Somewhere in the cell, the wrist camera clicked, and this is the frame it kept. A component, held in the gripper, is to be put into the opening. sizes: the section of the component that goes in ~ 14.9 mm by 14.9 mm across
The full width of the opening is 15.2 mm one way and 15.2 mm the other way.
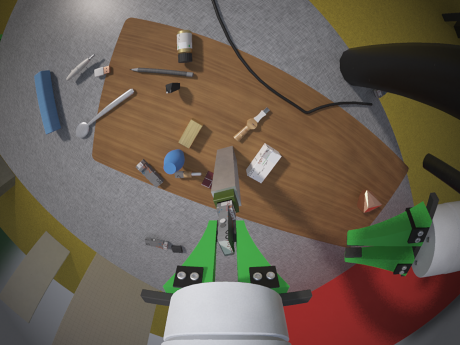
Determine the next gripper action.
It's lined up and straight, so guide it straight in.
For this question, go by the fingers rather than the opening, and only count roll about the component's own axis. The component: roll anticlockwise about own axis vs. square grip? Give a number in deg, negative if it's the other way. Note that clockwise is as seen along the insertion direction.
16.3
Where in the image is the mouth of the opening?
(226, 206)
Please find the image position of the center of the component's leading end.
(226, 207)
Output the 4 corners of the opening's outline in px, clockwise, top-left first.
(216, 202), (231, 199), (235, 210), (221, 214)
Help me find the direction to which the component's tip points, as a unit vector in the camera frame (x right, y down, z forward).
[-0.01, -0.44, 0.90]
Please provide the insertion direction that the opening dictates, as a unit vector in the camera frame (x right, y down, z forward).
[-0.01, -0.44, 0.90]
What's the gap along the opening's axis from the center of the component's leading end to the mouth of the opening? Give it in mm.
1.3 mm
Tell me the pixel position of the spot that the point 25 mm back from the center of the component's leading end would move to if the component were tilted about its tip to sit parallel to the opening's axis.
(226, 224)
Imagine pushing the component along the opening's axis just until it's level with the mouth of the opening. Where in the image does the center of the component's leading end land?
(226, 206)
